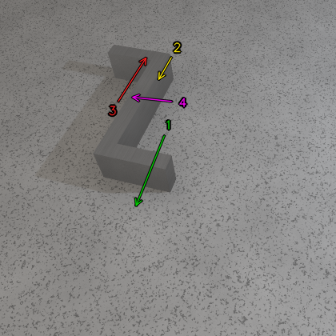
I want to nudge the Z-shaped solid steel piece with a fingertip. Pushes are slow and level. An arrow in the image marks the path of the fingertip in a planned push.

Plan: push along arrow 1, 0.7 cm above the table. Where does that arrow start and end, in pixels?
From (164, 135) to (136, 205)

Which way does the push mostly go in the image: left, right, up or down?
down

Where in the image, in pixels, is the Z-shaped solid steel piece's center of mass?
(139, 110)

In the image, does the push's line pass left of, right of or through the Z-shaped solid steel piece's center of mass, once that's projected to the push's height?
Right of it

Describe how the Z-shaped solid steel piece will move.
It slides, and turns clockwise by about 10° (seen from above).
